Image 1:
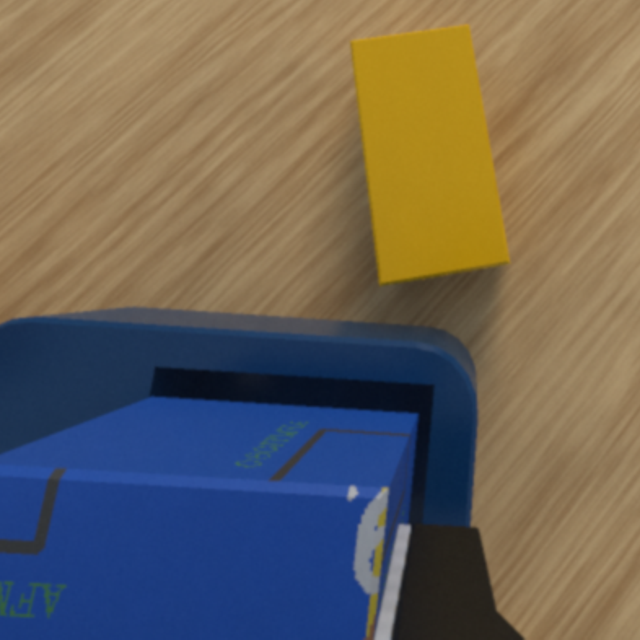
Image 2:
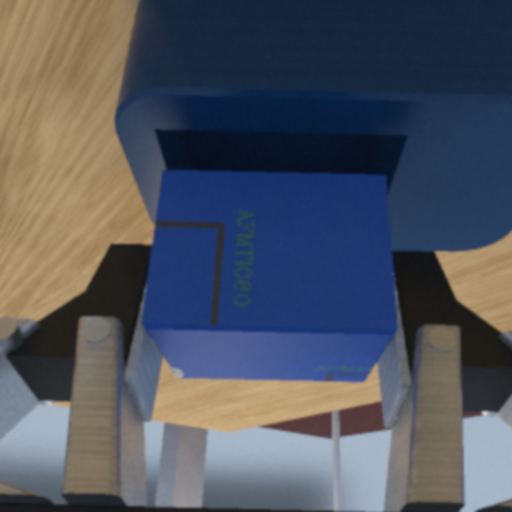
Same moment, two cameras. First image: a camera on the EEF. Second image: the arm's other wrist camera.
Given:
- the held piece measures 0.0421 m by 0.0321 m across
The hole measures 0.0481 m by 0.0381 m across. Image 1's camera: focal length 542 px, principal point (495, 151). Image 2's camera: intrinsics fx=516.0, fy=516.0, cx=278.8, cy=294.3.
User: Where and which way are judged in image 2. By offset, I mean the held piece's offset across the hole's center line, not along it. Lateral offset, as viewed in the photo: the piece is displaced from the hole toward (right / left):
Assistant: Left
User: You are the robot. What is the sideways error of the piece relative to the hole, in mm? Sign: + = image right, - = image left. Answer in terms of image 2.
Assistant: -1.1 mm
